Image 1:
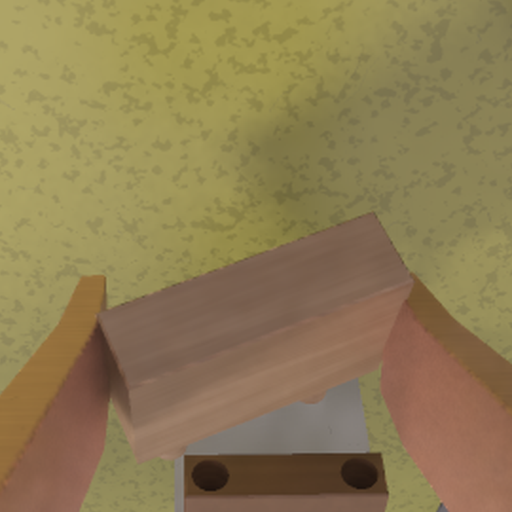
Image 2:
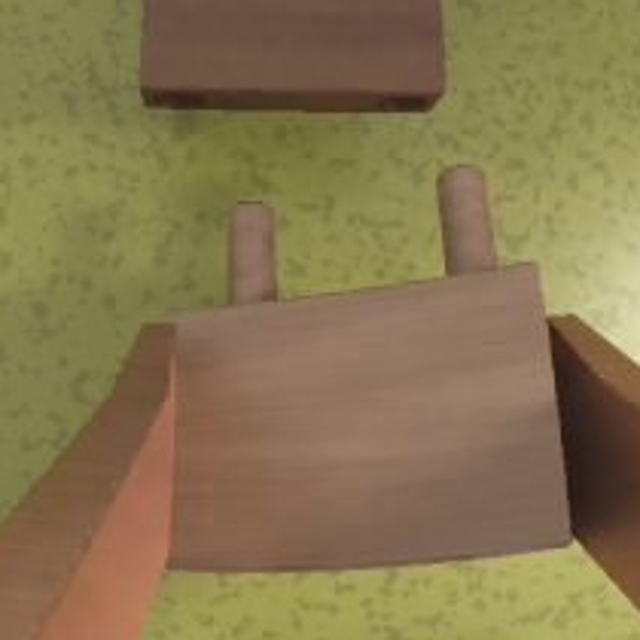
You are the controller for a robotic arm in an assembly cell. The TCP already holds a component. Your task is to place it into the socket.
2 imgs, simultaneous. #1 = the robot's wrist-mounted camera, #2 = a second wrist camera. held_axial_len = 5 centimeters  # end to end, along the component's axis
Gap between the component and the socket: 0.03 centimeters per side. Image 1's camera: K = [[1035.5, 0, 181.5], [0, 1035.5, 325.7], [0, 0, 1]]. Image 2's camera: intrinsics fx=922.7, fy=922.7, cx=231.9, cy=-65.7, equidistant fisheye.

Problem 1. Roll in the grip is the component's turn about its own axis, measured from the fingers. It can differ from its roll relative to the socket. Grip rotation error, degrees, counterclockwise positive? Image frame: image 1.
+22°

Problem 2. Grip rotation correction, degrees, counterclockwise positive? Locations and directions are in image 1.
-22°

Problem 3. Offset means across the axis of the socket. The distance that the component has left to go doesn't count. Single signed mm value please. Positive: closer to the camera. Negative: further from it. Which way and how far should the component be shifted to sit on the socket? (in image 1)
4.5

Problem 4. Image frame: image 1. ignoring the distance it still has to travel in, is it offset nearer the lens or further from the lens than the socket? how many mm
further from the lens, 4.5 mm

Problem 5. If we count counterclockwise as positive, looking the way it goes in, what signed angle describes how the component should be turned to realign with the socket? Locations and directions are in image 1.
-22°

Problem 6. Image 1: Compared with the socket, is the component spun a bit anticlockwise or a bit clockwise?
anticlockwise

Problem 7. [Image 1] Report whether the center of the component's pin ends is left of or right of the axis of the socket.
Left

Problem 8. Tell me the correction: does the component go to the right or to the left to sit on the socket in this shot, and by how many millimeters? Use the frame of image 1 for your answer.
To the right, 9.6 millimeters

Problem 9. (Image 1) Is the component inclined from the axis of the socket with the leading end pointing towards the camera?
No
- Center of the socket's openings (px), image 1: x=285, y=474
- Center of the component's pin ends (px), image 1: x=240, y=416
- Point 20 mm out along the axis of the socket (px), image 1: x=293, y=412
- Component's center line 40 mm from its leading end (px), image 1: x=252, y=324
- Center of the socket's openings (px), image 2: x=291, y=103
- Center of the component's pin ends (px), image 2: x=353, y=192
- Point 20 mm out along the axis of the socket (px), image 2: x=291, y=255
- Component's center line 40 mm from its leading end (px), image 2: x=369, y=490
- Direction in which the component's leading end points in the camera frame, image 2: [0.01, -0.76, 0.65]
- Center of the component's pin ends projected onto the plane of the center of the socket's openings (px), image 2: x=352, y=114
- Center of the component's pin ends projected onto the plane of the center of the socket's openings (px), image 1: x=238, y=449
